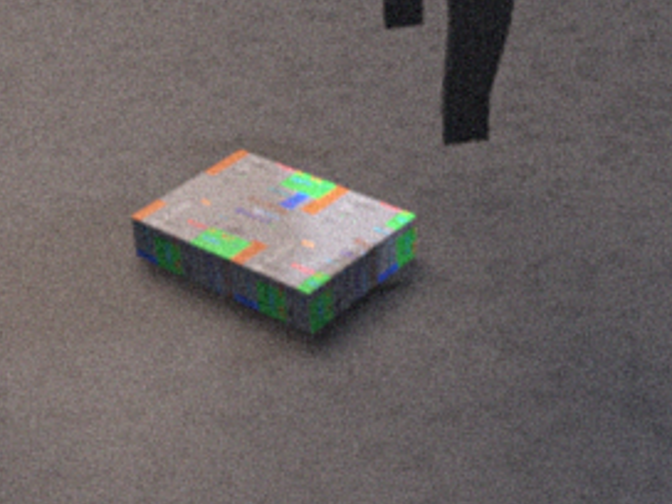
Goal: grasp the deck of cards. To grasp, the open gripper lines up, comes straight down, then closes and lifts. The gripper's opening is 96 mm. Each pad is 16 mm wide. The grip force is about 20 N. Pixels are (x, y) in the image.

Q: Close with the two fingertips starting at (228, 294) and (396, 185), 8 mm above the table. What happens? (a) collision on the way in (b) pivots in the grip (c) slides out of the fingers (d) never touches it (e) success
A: e
